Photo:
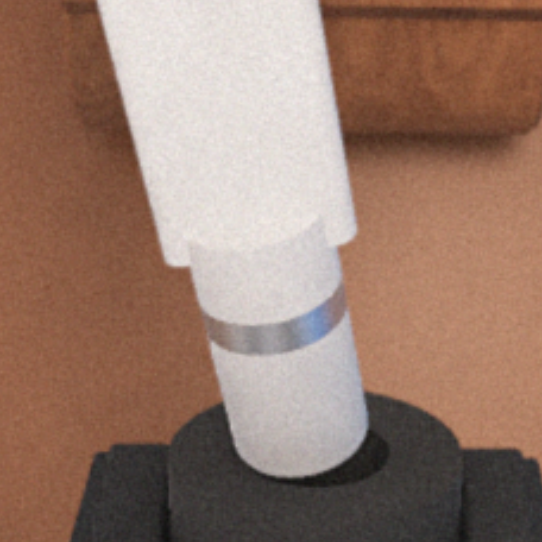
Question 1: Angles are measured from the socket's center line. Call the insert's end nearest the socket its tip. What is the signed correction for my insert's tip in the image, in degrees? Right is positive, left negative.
-9.7°
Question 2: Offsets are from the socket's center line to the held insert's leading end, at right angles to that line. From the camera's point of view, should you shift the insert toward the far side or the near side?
The far side
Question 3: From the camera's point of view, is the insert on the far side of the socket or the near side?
The near side
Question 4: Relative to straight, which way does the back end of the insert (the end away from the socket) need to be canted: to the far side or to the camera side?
Far side
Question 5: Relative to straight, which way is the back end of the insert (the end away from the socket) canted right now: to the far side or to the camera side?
Camera side
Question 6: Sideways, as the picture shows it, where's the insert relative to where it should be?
Too far left
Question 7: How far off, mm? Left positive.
1.2 mm
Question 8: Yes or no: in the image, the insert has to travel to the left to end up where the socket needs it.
No
